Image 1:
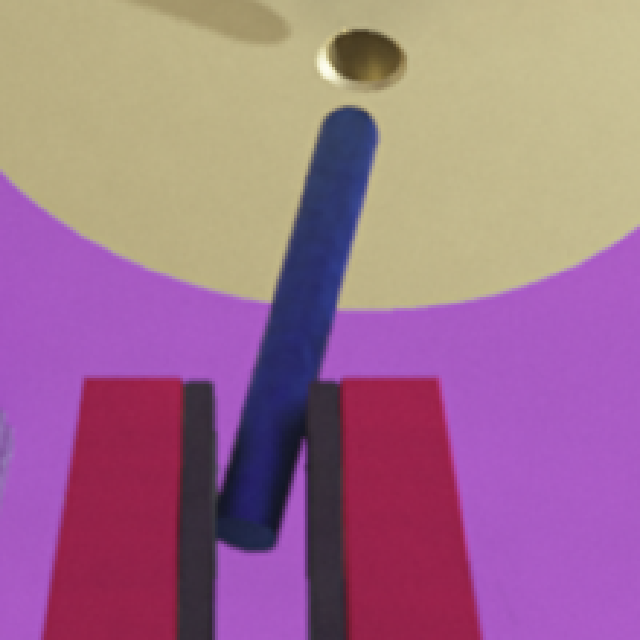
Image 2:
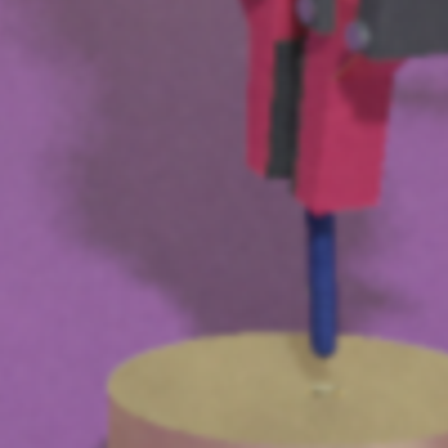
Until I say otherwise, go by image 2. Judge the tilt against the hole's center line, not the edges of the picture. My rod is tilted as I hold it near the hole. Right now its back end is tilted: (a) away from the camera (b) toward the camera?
a

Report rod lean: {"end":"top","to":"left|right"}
{"end":"top","to":"left"}

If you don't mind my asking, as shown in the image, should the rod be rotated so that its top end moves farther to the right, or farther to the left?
Its top end should move 3° farther to the right.

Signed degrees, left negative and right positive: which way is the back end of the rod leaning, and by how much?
-3°
